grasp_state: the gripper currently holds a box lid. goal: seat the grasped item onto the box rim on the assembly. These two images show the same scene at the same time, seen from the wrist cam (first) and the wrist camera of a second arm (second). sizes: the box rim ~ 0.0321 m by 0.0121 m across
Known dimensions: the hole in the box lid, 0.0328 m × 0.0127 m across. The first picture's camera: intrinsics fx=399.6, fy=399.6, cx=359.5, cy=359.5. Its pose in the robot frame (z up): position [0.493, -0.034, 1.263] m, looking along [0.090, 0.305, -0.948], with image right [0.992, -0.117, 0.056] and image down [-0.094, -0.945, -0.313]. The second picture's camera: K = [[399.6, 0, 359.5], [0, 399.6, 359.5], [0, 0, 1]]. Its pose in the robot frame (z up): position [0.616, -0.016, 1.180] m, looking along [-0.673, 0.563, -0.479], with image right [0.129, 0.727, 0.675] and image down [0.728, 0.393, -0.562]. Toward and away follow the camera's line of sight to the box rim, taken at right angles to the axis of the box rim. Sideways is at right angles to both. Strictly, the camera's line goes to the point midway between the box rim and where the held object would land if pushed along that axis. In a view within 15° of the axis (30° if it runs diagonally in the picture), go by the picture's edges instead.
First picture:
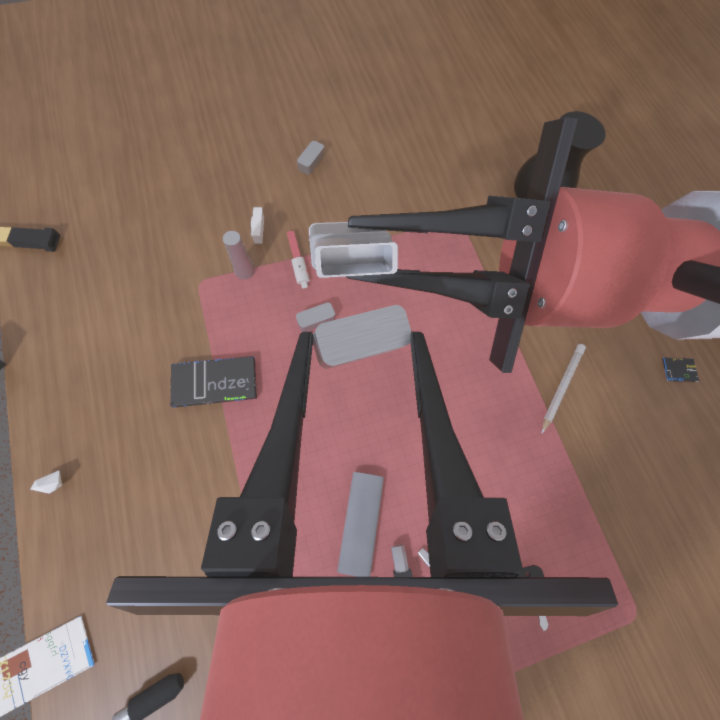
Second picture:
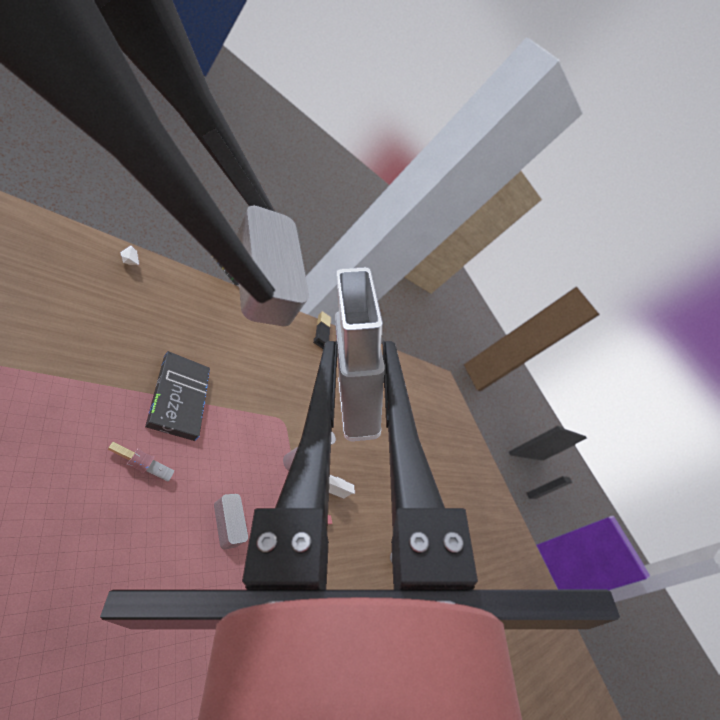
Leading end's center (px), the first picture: (357, 339)
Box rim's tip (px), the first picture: (357, 260)
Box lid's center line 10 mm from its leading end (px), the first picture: (363, 335)
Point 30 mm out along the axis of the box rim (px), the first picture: (367, 278)
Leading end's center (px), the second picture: (262, 278)
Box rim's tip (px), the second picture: (357, 295)
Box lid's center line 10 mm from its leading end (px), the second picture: (274, 257)
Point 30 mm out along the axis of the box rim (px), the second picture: (356, 211)
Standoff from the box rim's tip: 8.4 mm
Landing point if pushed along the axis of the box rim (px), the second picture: (267, 299)
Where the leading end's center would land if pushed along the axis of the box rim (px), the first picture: (355, 332)
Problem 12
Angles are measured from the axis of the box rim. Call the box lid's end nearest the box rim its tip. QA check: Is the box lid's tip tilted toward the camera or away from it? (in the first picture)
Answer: The tip is tilted 27° away from the camera.
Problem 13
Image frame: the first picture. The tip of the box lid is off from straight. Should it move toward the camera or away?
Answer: toward
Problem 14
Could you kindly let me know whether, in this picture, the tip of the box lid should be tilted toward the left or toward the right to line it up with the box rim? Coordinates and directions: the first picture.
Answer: The tip should be tilted toward the right.
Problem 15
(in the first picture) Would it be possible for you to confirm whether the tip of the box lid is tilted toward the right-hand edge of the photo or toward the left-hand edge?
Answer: It is tilted toward the left-hand edge.
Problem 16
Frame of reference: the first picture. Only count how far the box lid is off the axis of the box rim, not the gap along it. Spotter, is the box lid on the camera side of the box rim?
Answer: No
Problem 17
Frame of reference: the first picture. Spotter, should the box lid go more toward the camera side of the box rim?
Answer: Yes
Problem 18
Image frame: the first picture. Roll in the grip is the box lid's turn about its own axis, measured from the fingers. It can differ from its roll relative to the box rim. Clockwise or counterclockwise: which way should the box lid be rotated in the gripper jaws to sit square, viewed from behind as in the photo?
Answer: Clockwise
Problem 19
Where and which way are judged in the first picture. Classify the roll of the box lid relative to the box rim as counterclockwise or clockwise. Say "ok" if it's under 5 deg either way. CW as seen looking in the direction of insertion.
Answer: Counterclockwise
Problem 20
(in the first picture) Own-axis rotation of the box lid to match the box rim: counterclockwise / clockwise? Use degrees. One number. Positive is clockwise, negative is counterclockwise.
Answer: +9
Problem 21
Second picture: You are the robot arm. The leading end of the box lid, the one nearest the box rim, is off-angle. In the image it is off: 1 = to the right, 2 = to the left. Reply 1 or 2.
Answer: 2
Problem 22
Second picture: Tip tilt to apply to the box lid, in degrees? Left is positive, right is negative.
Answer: -30°
